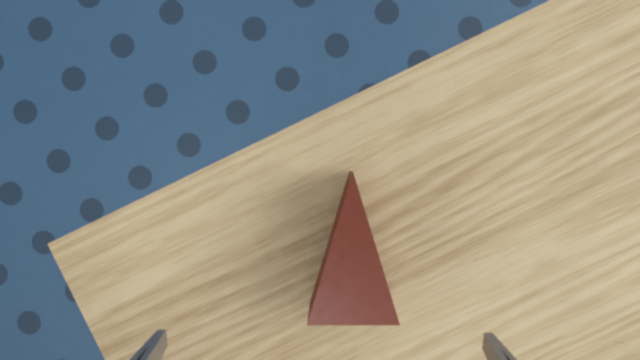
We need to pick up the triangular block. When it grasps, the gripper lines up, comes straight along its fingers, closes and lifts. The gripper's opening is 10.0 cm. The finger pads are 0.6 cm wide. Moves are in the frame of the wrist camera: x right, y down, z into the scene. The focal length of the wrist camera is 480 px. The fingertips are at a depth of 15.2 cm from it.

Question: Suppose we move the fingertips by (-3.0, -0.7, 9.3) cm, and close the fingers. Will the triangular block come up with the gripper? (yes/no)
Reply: no

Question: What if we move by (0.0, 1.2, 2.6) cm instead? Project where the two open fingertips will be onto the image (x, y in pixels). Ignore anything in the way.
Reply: (189, 346) and (459, 349)
